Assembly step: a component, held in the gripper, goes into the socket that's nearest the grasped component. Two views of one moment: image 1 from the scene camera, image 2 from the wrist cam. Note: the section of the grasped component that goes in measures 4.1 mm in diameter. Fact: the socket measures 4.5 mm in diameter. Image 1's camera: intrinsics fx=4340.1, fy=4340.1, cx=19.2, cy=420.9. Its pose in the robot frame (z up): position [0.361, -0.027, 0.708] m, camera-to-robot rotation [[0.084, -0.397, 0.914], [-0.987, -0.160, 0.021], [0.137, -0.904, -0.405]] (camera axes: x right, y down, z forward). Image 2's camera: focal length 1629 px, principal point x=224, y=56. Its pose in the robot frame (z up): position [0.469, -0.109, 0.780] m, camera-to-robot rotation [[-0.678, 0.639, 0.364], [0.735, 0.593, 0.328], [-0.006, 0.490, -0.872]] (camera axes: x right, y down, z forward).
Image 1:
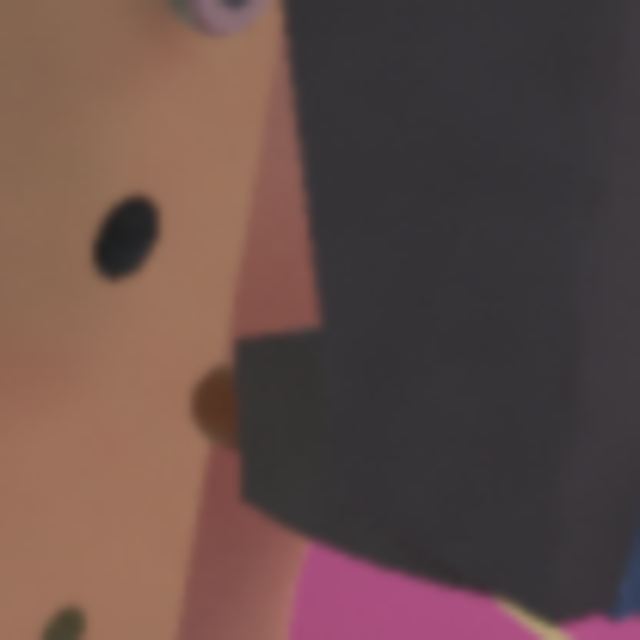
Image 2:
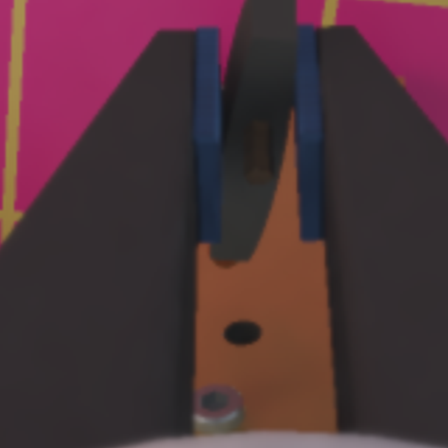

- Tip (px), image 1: x=216, y=402
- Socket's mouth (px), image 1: x=126, y=238
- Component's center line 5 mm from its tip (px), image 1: x=276, y=413
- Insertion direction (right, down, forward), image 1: [-0.66, -0.39, 0.64]
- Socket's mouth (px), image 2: x=242, y=332
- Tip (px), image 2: x=224, y=257
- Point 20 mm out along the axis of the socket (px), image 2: x=230, y=189
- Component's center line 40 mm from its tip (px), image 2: x=271, y=25
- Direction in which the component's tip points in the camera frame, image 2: [-0.12, 0.66, 0.74]
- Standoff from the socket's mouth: 6.0 mm
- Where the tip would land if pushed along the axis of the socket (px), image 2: x=228, y=298
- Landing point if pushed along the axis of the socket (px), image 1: x=131, y=355
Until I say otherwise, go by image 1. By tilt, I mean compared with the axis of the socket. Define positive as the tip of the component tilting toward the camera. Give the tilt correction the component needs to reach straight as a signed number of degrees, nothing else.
19
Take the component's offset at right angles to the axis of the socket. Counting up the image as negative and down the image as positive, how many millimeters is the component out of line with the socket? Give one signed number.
+4.9 mm
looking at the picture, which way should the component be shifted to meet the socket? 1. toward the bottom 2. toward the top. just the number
2
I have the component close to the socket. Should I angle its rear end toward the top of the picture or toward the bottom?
Bottom
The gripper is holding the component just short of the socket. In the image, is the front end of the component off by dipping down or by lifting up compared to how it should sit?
down
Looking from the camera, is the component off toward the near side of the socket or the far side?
Far side
